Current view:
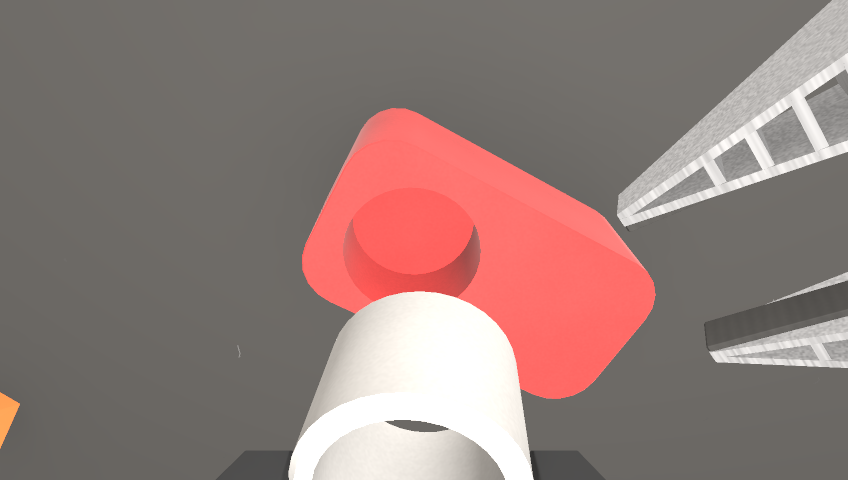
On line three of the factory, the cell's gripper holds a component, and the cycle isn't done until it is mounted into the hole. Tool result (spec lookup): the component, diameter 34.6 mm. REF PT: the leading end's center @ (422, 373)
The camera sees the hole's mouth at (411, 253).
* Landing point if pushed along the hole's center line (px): (423, 268)
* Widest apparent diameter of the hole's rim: 138 px
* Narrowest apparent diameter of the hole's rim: 123 px
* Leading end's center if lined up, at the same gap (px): (407, 354)
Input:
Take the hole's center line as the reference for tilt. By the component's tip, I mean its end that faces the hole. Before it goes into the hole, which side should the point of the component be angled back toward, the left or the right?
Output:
It should be angled back toward the left.
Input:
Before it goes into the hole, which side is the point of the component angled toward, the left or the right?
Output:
It's angled toward the right.
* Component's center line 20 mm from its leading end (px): (414, 453)
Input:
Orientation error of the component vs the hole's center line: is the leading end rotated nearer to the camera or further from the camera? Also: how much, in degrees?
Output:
Further, 1°
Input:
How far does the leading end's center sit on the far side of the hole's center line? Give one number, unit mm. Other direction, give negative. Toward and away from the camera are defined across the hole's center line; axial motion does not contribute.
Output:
4.2
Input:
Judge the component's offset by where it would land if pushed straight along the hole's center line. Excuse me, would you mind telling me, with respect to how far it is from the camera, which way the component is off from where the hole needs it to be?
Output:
Too far from the camera
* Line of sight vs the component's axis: 37°
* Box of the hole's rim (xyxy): [342, 188, 480, 311]
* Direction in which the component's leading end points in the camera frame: [0.06, -0.39, 0.92]
